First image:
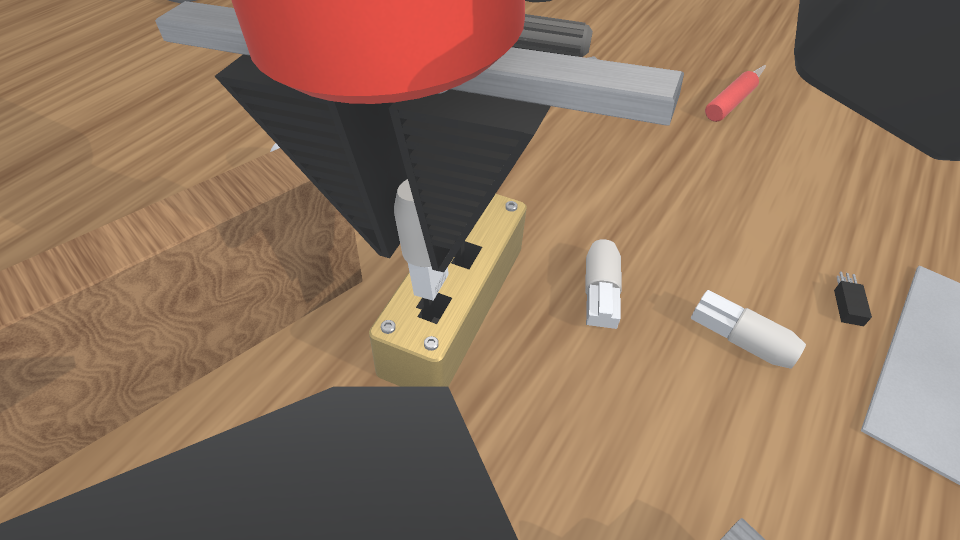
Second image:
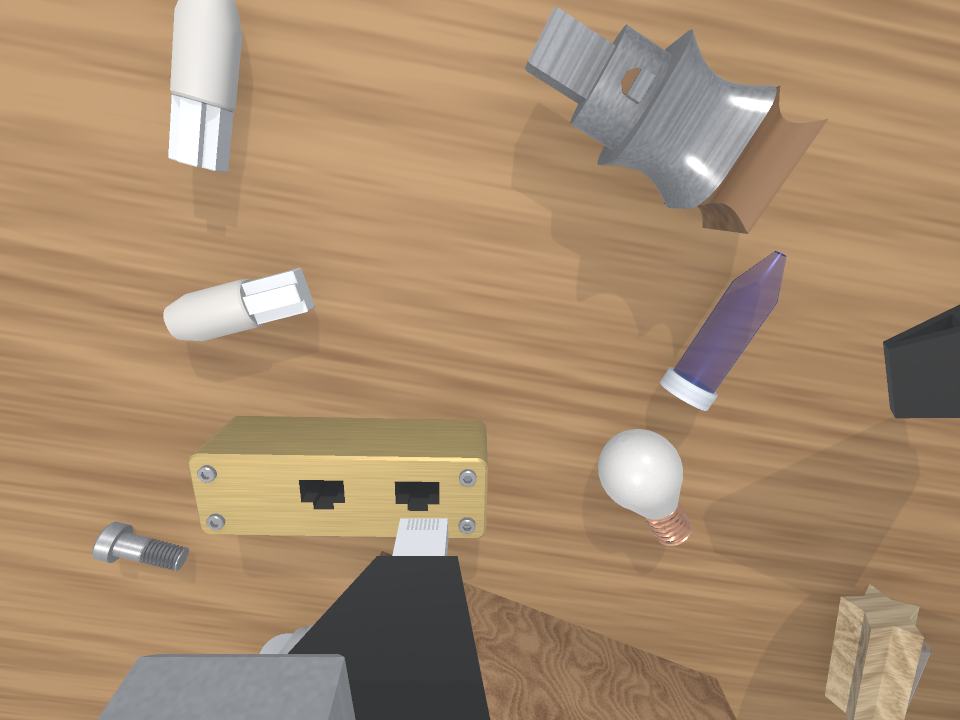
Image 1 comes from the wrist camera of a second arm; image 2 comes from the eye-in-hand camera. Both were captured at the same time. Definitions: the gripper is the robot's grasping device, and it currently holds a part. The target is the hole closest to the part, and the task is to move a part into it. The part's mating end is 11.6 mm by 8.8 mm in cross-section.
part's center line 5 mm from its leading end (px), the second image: (422, 543)
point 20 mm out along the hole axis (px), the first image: (434, 268)
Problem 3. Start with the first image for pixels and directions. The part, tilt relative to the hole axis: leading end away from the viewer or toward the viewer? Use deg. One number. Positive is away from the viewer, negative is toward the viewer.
-3
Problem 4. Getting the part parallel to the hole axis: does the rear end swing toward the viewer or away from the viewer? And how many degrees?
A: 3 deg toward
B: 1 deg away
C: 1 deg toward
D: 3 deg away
A
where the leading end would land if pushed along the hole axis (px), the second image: (430, 490)
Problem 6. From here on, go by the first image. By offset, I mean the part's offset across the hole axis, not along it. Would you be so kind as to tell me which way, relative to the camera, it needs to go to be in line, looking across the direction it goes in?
Away from the camera
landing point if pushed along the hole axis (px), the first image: (432, 316)
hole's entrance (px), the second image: (417, 493)
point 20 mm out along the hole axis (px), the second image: (407, 541)
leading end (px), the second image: (424, 528)
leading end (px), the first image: (431, 285)
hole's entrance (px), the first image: (435, 307)
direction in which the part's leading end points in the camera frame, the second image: [0.00, -0.41, 0.91]
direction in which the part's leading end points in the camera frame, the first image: [0.05, 0.69, 0.72]
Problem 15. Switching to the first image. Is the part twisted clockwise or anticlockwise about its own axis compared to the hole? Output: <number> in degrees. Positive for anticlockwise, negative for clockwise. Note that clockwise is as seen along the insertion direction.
1
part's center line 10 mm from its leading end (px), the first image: (428, 263)
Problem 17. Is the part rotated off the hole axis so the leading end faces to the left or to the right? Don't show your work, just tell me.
right
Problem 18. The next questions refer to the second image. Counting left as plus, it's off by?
-4 mm
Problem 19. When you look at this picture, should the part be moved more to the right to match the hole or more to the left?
left
